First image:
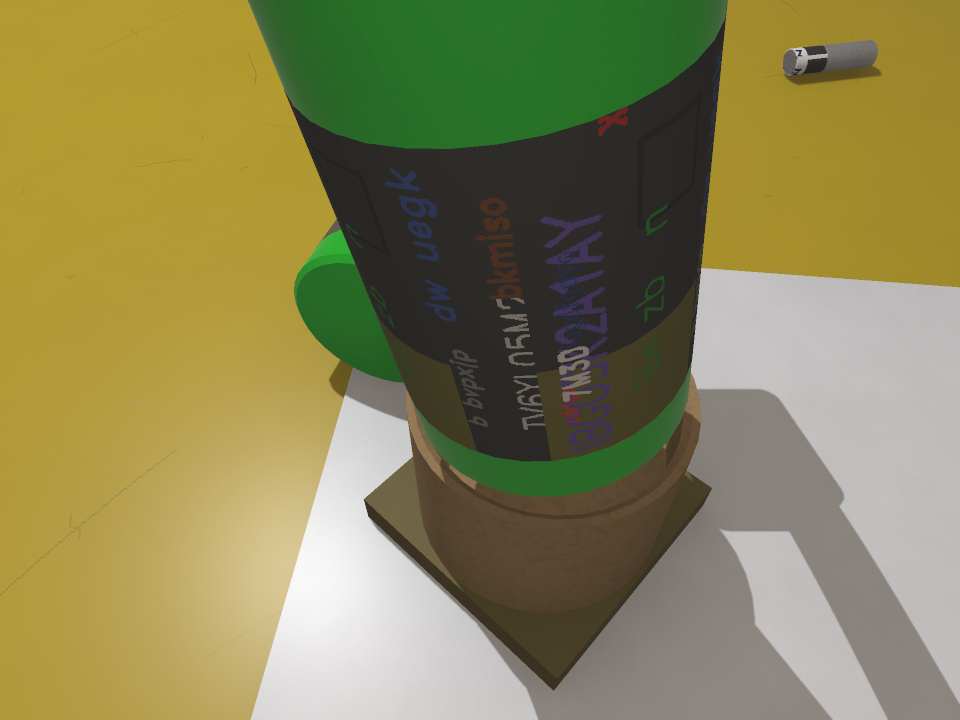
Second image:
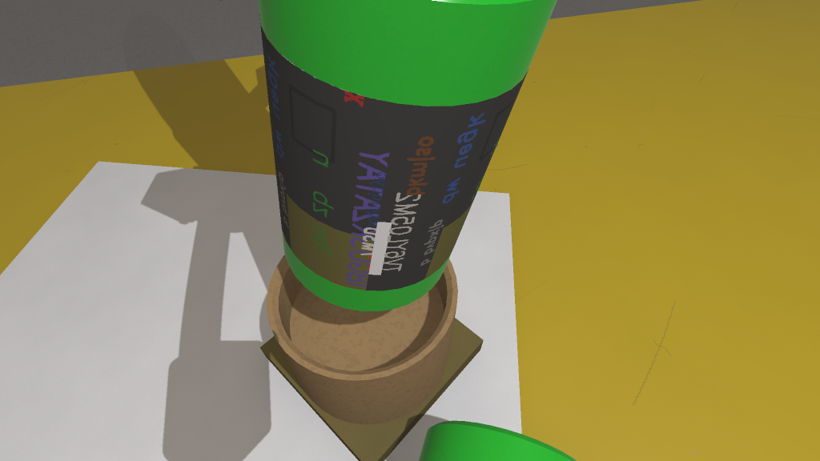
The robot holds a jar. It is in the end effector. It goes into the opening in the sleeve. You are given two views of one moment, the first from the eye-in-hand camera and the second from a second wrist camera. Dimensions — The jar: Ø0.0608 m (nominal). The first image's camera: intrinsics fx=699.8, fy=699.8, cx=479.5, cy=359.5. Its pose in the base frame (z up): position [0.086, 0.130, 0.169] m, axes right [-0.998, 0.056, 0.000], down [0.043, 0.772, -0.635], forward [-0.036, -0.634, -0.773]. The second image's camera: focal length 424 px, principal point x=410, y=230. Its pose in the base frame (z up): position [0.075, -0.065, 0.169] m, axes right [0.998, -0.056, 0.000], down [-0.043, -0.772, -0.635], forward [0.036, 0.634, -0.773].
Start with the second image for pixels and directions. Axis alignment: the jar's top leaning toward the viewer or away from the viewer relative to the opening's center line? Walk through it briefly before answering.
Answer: Leading end at x=368, y=241
50 mm back along its center line: x=384, y=135
If it were straight, that would be at x=354, y=132
The difference has a component of 4.3 px toward the viewer
At about 2.22 px/mm, that's 4.3 / 2.22 = 1.9 mm
Its top leans asin(1.9 / 50) = 2° that way, so its leading end points away from the viewer
Answer: toward
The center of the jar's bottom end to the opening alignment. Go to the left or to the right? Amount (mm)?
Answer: left, 4.3 mm
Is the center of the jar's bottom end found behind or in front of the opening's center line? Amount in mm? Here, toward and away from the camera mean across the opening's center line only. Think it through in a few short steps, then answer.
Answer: The second image: leading end at x=368, y=241, opening at x=363, y=286
The first image: leading end at x=549, y=380, opening at x=552, y=392
Let g be the gap along the axis, d the offset away from the second image's camera, and s the offset to the right in the second image
s ≈ 4.3 mm
In the second image it looks 16.4 mm out along the axis: 0.54 g + 0.84 d - 0.02 s = 16.4
In the first image it looks 2.6 mm out along the axis: 0.6 g - 0.75 d - 0.27 s = 2.6
Solving: g = 17.1 mm, d = 8.6 mm
Answer: behind, 8.6 mm
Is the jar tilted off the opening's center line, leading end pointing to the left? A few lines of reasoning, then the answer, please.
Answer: Leading end at x=368, y=241
50 mm back along its center line: x=384, y=135
If it were straight, that would be at x=354, y=132
The difference has a component of 28.7 px to the right
At about 3.52 px/mm, that's 28.7 / 3.52 = 8.2 mm
Its top leans asin(8.2 / 50) = 9° that way, so its leading end points to the left
Answer: yes
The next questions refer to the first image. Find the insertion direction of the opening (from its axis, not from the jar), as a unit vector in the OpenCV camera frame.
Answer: [0.00, 0.63, 0.77]
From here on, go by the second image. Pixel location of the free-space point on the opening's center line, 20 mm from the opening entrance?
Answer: x=358, y=256
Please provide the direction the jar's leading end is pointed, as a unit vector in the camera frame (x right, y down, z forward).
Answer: [-0.17, 0.62, 0.77]
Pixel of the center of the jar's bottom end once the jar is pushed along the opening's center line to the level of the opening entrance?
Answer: x=371, y=266
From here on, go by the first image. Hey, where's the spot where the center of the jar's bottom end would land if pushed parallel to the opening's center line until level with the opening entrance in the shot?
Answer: x=544, y=423
